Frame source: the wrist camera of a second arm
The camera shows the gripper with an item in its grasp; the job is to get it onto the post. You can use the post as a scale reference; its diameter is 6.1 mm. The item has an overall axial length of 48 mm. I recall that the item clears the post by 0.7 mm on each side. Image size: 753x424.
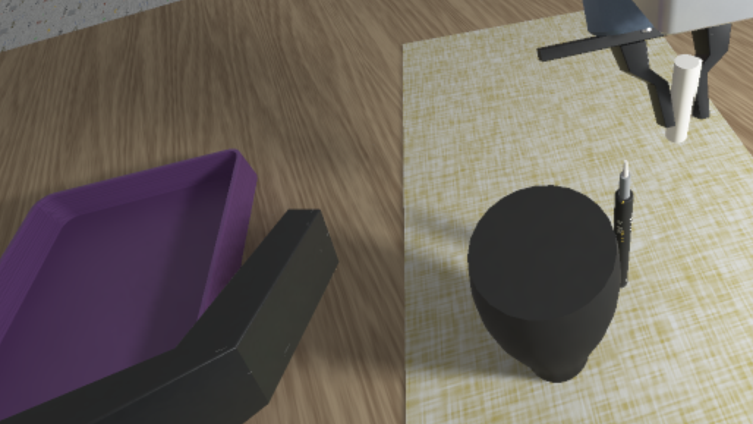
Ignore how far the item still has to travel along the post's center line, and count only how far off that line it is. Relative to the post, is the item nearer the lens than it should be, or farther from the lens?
Farther
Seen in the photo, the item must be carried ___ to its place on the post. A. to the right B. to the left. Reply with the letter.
B
